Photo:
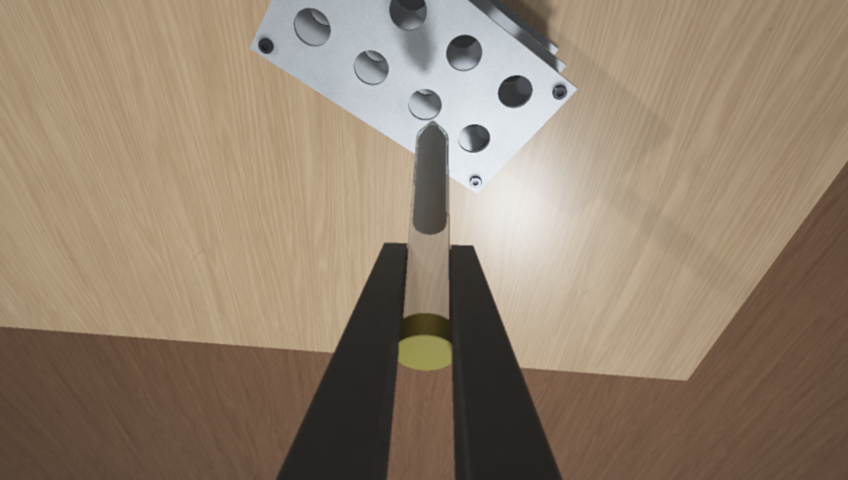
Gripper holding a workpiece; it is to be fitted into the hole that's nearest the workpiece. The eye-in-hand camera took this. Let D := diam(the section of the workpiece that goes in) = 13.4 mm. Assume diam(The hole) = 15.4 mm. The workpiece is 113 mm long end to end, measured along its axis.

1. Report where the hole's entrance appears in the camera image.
(425, 105)
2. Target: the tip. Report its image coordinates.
(432, 123)
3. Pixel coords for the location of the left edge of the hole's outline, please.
(408, 103)
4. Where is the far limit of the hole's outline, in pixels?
(423, 120)
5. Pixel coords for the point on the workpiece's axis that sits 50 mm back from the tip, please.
(430, 199)
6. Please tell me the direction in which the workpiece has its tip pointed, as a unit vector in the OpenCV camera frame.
[0.03, -0.70, 0.72]
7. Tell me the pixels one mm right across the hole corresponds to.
2.2
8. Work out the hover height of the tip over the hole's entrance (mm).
19.9 mm
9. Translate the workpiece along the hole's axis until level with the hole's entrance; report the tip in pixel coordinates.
(434, 103)
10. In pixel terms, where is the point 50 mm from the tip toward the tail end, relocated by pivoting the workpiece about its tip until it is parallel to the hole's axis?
(428, 191)
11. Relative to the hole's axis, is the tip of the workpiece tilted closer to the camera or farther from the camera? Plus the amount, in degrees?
Closer, 4 deg
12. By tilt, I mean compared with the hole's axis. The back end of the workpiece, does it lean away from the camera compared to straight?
Yes
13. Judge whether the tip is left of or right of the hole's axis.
Right
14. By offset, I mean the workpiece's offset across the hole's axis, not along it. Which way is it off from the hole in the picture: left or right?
Right
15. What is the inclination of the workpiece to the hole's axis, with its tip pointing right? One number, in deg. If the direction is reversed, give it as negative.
-1
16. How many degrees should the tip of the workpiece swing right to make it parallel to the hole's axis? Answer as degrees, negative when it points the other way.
+1
